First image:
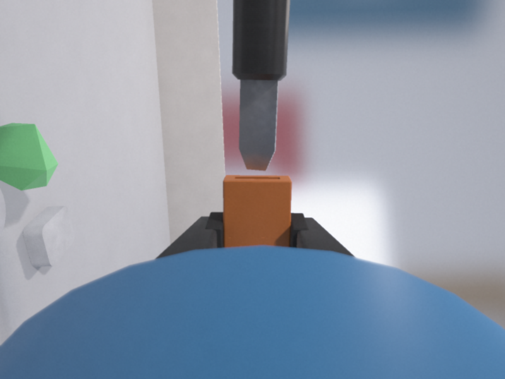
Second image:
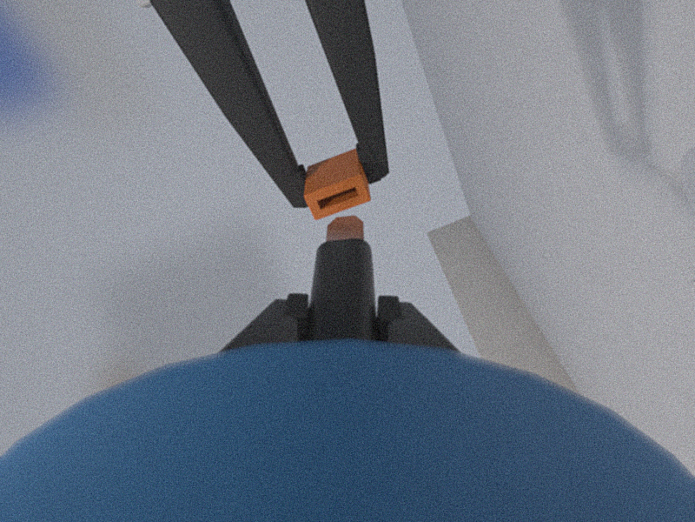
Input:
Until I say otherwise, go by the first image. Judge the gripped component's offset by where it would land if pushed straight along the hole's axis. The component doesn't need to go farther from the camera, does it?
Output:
No, it doesn't.
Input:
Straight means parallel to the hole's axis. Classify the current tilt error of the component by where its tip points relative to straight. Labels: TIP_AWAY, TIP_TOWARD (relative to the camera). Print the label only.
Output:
TIP_AWAY
